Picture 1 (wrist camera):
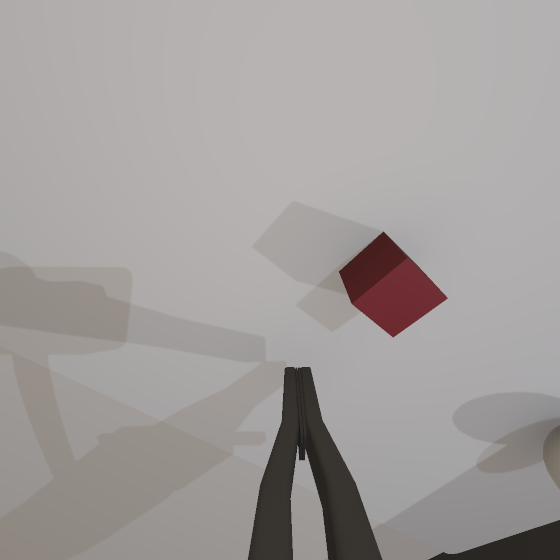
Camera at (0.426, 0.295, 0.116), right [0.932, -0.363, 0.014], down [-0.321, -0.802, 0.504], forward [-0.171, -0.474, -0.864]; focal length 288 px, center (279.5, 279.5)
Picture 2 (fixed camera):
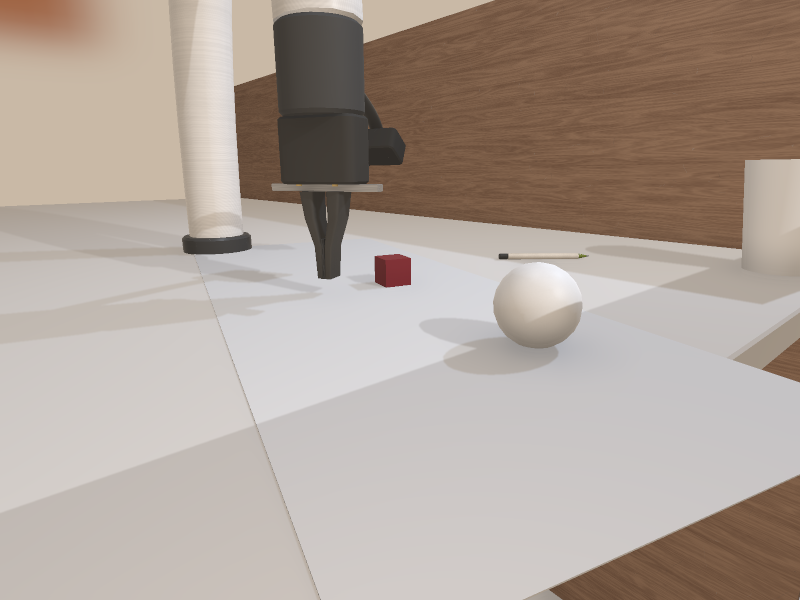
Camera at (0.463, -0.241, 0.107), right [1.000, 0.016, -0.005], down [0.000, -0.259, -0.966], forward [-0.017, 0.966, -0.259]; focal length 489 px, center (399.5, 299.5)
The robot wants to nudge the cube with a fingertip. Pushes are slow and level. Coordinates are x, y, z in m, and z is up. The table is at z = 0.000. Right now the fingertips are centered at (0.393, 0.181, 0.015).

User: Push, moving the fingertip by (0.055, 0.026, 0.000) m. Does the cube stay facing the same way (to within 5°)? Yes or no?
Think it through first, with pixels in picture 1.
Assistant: The push goes from (297, 379) to (395, 308).
In picture 1, it goes mostly right.
The center of mass is at (388, 283).
The push's line passes below the center of mass.
Pushing right, below the center of mass, turns it counterclockwise.
Answer: No

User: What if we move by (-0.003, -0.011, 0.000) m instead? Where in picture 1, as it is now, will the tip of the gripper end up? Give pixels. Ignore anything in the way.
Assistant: (297, 394)
